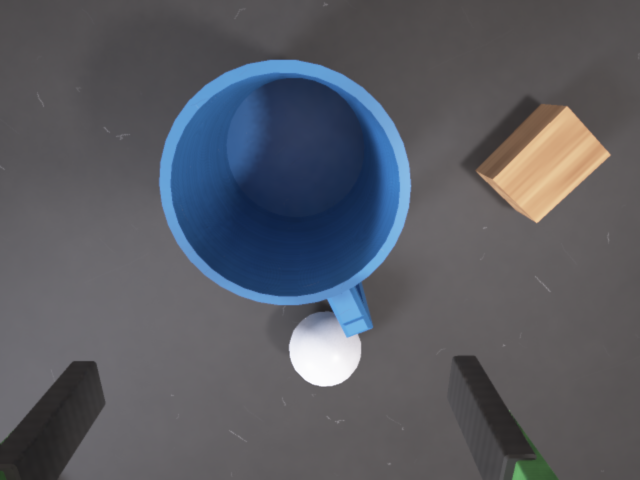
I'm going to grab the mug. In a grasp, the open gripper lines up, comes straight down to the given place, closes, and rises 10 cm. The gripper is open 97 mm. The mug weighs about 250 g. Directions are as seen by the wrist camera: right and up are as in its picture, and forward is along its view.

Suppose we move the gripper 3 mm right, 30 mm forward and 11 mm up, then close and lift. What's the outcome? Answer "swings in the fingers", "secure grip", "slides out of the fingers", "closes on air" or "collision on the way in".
closes on air

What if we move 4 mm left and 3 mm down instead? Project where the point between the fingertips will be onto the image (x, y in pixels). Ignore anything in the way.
[263, 389]

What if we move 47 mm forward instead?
[289, 339]

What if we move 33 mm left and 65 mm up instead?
[159, 147]

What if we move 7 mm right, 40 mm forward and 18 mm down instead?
[306, 392]

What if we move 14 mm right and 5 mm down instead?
[328, 396]

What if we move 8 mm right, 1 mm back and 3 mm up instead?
[306, 371]

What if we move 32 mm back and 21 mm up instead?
[260, 329]

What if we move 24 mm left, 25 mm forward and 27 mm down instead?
[213, 434]
